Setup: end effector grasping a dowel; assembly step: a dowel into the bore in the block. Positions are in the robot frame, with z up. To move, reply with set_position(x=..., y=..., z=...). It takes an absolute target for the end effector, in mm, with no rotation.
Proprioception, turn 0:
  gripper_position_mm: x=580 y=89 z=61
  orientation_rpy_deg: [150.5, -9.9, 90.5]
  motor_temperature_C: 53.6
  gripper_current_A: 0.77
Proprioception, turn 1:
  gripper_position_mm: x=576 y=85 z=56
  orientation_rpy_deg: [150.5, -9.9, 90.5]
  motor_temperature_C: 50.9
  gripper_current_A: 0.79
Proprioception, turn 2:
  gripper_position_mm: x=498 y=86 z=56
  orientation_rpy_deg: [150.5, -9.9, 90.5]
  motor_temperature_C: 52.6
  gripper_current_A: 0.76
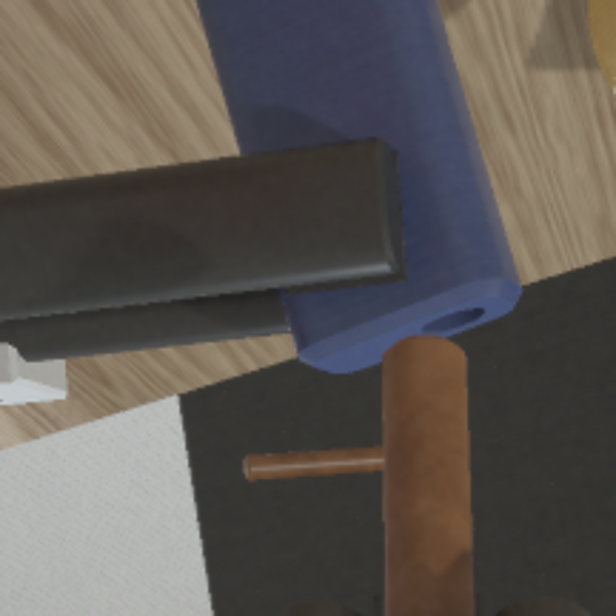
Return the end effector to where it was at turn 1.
set_position(x=576, y=85, z=56)
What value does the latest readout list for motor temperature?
52.6 C
